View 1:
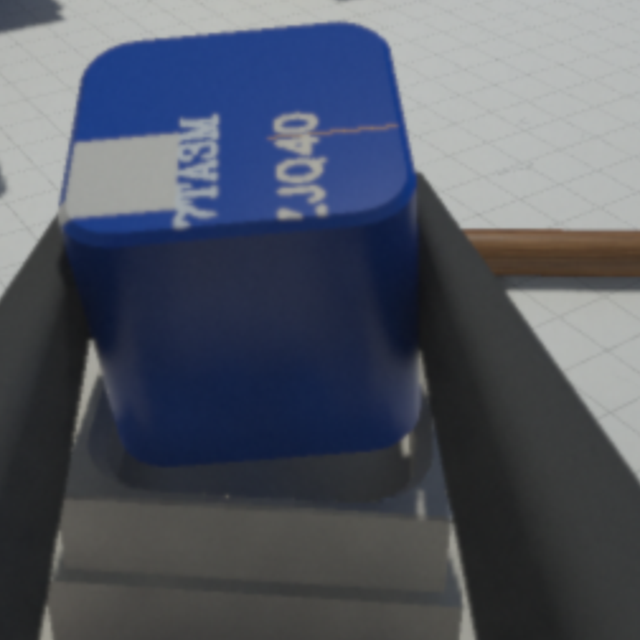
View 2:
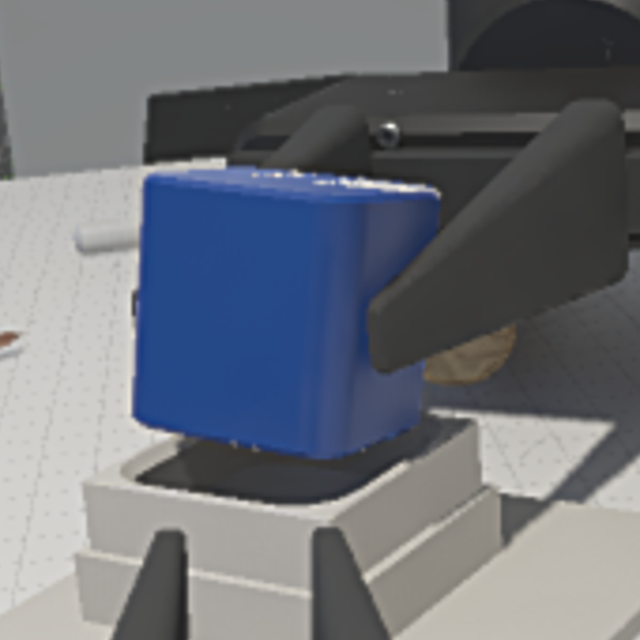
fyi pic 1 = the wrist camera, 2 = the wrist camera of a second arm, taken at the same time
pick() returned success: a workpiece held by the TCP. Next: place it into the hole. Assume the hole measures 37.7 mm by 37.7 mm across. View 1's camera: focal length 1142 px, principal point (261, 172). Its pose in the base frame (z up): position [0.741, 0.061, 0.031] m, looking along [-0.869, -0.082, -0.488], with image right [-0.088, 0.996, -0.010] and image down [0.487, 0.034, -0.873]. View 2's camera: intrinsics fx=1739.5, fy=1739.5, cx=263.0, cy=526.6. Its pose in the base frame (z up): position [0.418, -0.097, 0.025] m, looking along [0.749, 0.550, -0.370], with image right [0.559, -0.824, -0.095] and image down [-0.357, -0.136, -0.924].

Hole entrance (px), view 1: (267, 379)
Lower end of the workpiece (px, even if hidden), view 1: (266, 347)
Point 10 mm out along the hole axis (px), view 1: (266, 316)
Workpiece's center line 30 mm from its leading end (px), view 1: (241, 166)
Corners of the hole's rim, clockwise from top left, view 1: (148, 289), (410, 300), (418, 494), (92, 475)
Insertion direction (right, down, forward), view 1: [0.01, 0.87, 0.49]
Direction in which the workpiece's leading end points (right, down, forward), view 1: [0.10, 0.77, 0.63]
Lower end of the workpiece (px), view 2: (277, 424)
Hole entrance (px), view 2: (283, 448)
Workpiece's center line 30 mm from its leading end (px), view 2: (291, 228)
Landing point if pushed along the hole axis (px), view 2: (279, 451)
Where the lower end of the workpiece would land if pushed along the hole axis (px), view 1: (267, 373)

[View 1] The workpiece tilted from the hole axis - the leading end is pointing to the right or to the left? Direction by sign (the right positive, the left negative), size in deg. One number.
5

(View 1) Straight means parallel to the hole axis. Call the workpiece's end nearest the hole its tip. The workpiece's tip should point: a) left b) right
a

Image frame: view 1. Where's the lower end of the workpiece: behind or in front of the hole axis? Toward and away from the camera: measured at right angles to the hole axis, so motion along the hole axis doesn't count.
Behind

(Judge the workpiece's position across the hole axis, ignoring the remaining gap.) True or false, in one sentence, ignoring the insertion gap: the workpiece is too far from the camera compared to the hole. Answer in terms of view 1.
True, it is too far from the camera.

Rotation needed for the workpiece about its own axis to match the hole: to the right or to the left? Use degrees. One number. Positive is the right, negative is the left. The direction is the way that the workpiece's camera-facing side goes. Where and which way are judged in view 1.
-6

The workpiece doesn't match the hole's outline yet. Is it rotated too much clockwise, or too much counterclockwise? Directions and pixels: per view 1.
It's rotated too much counterclockwise.

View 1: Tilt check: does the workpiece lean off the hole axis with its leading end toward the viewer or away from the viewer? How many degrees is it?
Away, 10°

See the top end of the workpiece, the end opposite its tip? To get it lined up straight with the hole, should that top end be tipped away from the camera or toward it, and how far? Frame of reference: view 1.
Away from the camera, 10 degrees.

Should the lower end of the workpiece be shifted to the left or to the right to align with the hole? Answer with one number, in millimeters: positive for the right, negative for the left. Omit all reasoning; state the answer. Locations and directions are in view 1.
0.0
